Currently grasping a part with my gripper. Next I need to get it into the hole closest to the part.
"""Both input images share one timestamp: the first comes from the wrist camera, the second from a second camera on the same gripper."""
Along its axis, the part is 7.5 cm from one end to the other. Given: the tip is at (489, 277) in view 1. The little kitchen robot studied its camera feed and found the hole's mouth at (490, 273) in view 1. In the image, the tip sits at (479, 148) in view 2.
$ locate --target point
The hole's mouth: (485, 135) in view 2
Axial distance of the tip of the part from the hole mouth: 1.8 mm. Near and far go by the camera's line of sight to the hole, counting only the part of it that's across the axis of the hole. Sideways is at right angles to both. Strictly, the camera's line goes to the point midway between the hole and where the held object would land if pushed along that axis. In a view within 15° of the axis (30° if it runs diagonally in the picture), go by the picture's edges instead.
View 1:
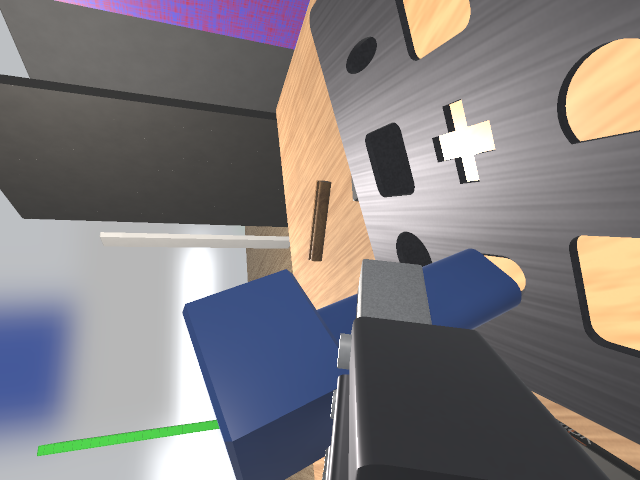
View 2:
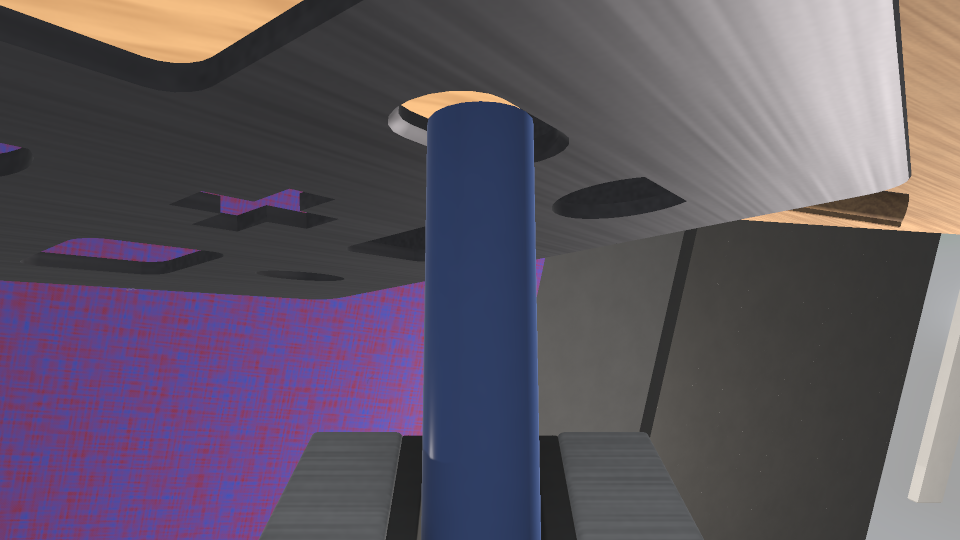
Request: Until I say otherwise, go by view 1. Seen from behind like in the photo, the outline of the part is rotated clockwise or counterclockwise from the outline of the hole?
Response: clockwise

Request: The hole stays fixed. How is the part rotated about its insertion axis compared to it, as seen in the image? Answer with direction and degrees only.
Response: clockwise 36 degrees

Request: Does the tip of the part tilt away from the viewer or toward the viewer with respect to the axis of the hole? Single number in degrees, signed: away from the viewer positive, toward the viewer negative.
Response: 5

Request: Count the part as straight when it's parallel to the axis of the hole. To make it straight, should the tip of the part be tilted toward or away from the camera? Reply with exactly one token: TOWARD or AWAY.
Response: TOWARD

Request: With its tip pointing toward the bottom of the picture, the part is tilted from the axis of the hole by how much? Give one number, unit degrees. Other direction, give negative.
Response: 1

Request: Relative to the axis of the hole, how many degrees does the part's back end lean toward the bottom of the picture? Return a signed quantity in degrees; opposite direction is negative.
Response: -1

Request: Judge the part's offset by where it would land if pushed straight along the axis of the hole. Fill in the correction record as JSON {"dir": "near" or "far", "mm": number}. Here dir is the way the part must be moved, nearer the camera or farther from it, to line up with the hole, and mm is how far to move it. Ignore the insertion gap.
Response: {"dir": "far", "mm": 1}

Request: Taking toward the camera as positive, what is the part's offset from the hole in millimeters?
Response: 1 mm
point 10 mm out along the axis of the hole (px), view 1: (461, 287)
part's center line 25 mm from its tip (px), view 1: (416, 310)
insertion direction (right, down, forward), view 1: [0.89, -0.33, 0.31]
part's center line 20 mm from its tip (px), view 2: (480, 358)
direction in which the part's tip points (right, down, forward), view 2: [0.00, -0.98, 0.18]
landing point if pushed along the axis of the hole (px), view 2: (478, 131)
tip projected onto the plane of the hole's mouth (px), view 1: (494, 274)
